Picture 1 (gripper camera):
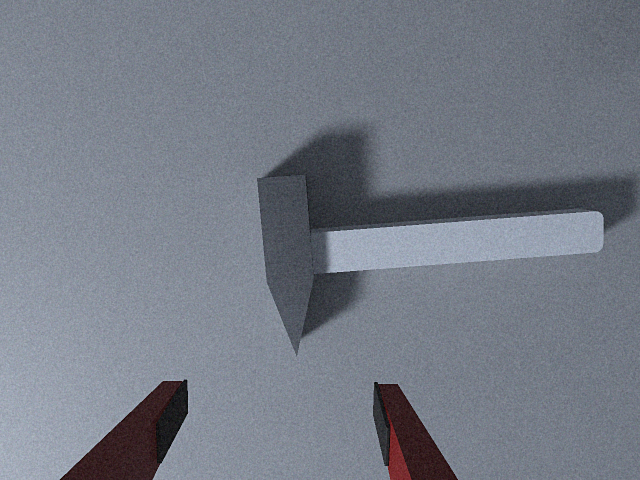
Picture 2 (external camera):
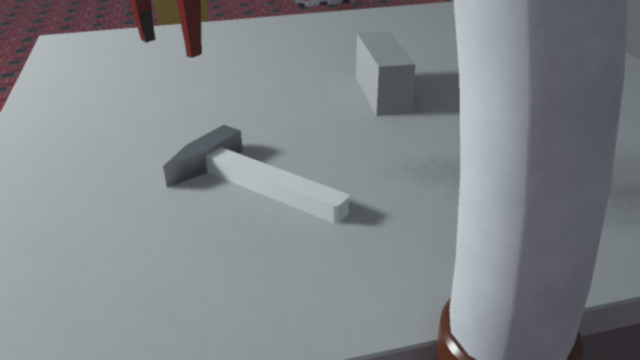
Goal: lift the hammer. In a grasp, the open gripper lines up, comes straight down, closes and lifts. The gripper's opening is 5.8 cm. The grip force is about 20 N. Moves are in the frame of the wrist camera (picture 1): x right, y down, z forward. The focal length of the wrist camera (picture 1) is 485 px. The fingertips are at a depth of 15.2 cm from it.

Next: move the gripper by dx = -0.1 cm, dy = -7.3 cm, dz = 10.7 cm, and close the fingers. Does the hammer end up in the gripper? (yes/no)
yes

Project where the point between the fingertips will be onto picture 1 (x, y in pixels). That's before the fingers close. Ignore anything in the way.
[295, 195]
